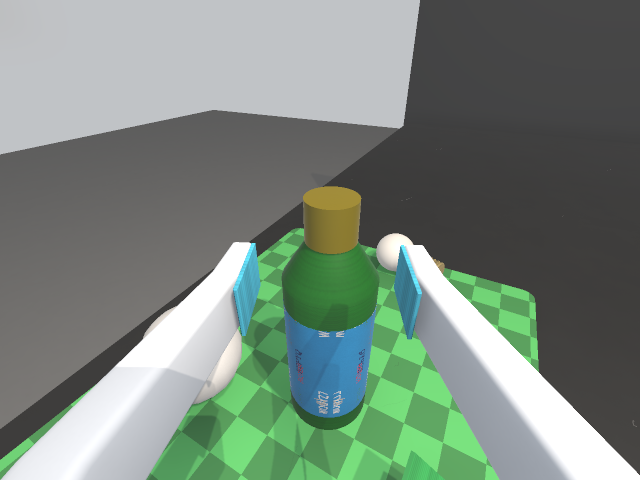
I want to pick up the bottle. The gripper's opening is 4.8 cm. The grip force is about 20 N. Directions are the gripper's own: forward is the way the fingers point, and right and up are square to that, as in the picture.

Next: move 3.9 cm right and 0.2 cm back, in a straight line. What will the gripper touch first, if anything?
Nothing
